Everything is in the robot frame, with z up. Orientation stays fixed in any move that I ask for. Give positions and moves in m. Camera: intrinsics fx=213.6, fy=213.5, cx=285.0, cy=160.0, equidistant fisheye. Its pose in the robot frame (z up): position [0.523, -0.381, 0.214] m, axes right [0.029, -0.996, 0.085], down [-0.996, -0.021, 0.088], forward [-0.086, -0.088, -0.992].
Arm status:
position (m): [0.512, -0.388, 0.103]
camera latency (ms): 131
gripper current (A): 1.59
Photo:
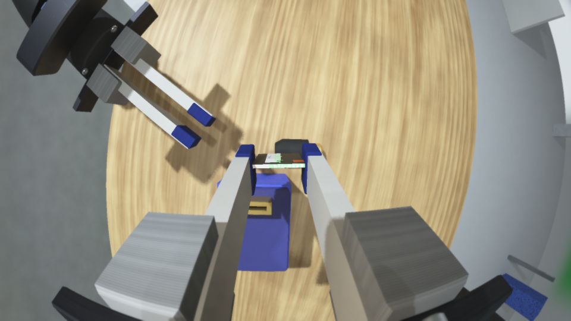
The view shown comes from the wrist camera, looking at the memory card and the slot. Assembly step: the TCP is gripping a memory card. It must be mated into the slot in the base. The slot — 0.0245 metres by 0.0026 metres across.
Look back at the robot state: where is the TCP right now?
[0.512, -0.388, 0.103]
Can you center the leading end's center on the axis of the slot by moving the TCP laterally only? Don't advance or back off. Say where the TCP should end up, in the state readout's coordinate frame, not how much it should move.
[0.476, -0.369, 0.103]
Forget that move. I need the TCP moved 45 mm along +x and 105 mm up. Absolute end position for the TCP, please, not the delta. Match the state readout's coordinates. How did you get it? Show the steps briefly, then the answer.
Now at [0.512, -0.388, 0.103]
Move by [0.045, 0.000, 0.105]
x: 0.512 + 0.045 = 0.557
y: -0.388 + 0.000 = -0.388
z: 0.103 + 0.105 = 0.208
=> [0.557, -0.388, 0.208]
